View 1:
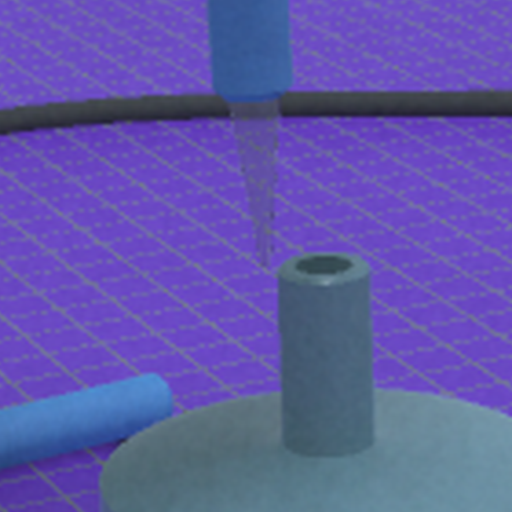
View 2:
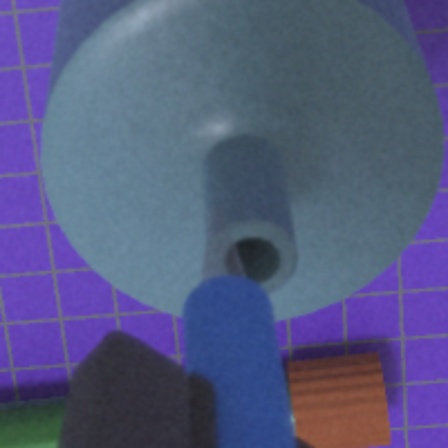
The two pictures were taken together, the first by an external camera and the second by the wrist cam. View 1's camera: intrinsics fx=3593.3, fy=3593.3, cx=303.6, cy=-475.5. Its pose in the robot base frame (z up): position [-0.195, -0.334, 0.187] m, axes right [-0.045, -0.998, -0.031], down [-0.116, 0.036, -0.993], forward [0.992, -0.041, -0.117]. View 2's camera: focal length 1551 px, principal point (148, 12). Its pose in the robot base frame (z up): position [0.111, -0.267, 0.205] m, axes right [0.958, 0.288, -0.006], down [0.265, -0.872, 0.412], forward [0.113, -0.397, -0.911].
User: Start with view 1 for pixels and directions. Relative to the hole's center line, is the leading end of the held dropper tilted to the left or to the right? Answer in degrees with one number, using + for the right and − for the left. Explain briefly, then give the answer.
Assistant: Leading end at (265, 265)
20 mm back along its center line: (251, 61)
If it were straight, that would be at (258, 62)
The difference has a component of 7.4 px to the left
At about 10.49 px/mm, that's 7.4 / 10.49 = 0.7 mm
Its tail end leans asin(0.7 / 20) = 2° that way, so its leading end points to the right
Answer: 2
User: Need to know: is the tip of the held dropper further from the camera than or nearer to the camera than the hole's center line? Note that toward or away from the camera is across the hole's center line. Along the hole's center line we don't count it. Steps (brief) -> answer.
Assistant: View 1: leading end at (265, 265), hole at (323, 265)
View 2: leading end at (215, 210), hole at (252, 260)
Let g be the gap along the axis, d the offset away from view 1's camera, and s the offset to the right in view 1
s ≈ -5.6 mm
In view 1 it looks 0.1 mm out along the axis: 0.95 g + 0.32 d = 0.1
In view 2 it looks -3.1 mm across the axis (right is positive): 0.91 d - 0.42 s = -3.1
Solving: g = 2.1 mm, d = -6.0 mm
Answer: Nearer
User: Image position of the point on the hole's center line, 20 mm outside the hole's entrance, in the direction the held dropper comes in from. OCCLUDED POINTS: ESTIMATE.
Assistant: (317, 65)
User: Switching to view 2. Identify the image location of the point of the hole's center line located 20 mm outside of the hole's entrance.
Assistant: (264, 387)
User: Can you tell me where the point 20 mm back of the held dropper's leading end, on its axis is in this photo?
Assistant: (229, 328)
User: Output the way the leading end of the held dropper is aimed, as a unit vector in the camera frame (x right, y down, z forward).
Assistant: [-0.02, -0.39, 0.92]
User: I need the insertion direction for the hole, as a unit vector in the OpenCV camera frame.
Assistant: [0.01, -0.41, 0.91]
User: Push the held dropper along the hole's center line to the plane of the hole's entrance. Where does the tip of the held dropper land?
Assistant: (214, 198)
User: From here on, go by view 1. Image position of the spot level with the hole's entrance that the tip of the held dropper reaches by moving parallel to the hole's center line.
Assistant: (266, 287)
